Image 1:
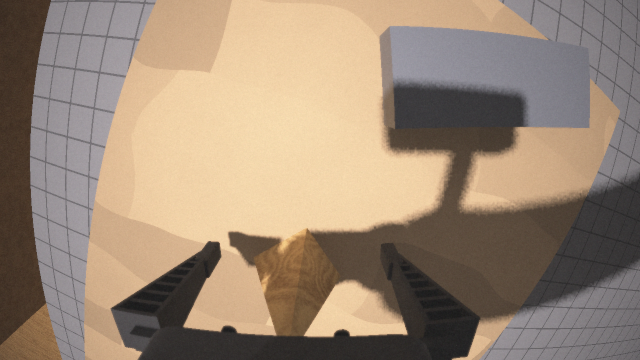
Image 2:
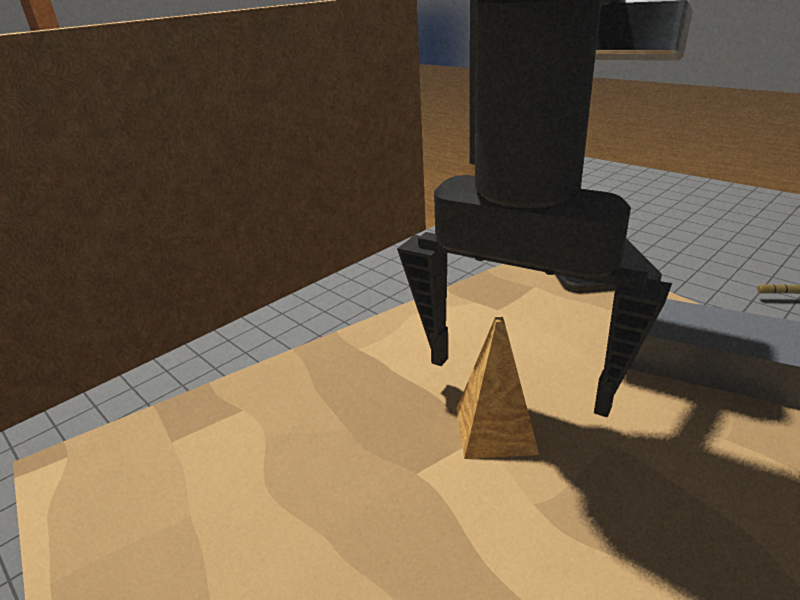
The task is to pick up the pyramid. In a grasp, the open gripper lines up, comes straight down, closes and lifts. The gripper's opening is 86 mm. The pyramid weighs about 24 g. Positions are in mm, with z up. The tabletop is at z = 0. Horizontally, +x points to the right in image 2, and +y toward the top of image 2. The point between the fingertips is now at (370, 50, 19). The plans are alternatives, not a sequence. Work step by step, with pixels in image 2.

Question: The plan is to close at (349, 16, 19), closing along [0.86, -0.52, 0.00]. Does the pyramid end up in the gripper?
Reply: Open fingertips: (410, 403) and (572, 461)
Their height above the table: 19 mm
Way in: clear.
The fingers overlap it by 9 mm from their tips.
They meet a corner or a slope.
That's too steep for friction to hold.
Answer: No

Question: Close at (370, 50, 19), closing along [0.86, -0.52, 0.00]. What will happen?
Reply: Open fingertips: (445, 362) and (595, 408)
Their height above the table: 19 mm
Way in: clear.
The fingers overlap it by 11 mm from their tips.
They meet a corner or a slope.
That's too steep for friction to hold.
Answer: It slips out as the fingers close.

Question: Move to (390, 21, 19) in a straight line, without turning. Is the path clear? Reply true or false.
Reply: Path of the gripper's tip: (515, 383) to (565, 419)
Height above the table: 19 mm to 19 mm
After 24 mm, a finger hits the pyramid at (467, 387).
Answer: false

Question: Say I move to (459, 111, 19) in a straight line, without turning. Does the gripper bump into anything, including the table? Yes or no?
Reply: Path of the gripper's tip: (515, 383) to (638, 316)
Height above the table: 19 mm to 19 mm
After 69 mm, a finger hits the plastic block at (681, 342).
Answer: Yes

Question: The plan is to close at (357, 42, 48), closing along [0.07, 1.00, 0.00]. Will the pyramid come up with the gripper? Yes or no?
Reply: Open fingertips: (501, 407) and (489, 306)
Their height above the table: 48 mm
Way in: clear.
The fingers overlap it by 24 mm from their tips.
Width at the pads: 14 mm
Once gripped, the pads press on it about 15° from head-on.
Weight: about 24 g
Center of mass: (496, 402), 1 mm horizontally from the middle of where it's gripped
The pads can hold that.
Answer: Yes

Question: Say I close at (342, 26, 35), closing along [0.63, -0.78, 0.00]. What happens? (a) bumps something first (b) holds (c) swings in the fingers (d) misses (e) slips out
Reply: Open fingertips: (413, 355) and (538, 438)
Their height above the table: 35 mm
Way in: clear.
The fingers overlap it by 3 mm from their tips.
They meet a corner or a slope.
That's too steep for friction to hold.
Answer: e
